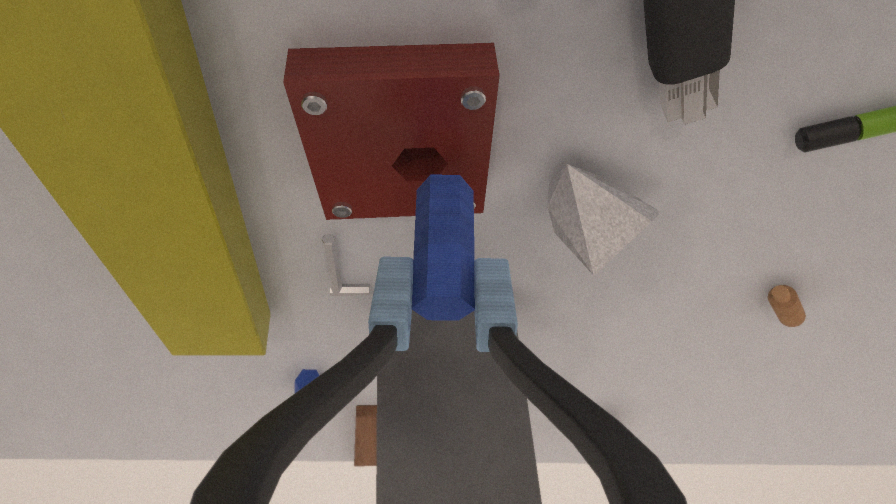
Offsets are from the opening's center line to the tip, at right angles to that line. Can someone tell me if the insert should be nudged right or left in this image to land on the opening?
It should be nudged left.
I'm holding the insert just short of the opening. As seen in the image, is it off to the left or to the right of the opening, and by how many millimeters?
To the right, 6.0 mm
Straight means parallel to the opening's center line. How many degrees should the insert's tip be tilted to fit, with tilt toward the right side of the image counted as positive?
-4°
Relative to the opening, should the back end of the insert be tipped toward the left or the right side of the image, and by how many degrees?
Toward the right side, 4 degrees
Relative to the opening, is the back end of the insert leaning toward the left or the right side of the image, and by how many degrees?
Toward the left side, 4 degrees
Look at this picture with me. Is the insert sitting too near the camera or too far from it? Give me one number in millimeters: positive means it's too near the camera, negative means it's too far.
-1.8 mm
